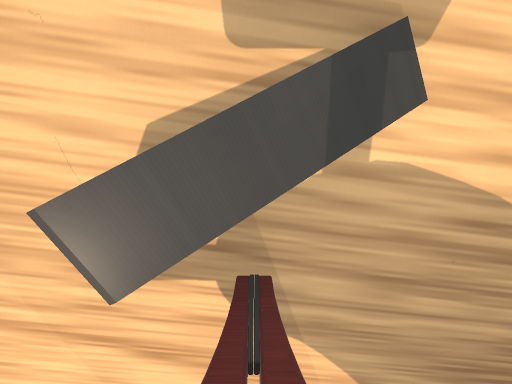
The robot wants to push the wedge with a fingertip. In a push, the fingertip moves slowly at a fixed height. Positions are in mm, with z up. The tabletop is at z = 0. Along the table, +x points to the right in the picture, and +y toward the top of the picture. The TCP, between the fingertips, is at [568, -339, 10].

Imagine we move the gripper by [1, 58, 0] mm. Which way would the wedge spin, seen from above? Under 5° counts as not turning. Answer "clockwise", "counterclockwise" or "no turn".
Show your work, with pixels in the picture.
The push goes from [254, 281] to [257, 135].
In the picture, it goes mostly up.
The center of mass is at [231, 160]. Projected to the push's height, it's at [232, 156].
The push's line passes right of the center of mass.
Pushing up, right of the center of mass, turns it counterclockwise.
Answer: counterclockwise
